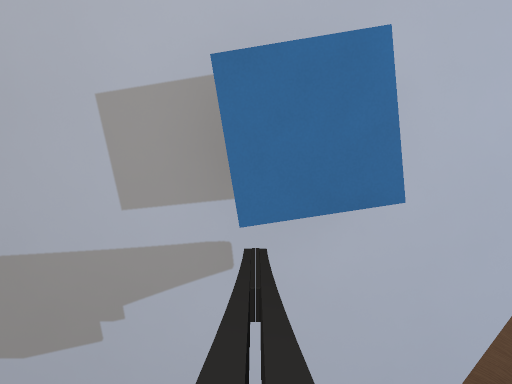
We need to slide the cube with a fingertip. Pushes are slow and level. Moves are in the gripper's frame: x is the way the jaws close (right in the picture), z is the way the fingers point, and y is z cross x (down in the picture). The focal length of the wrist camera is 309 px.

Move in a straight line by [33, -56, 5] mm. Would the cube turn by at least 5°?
Yes
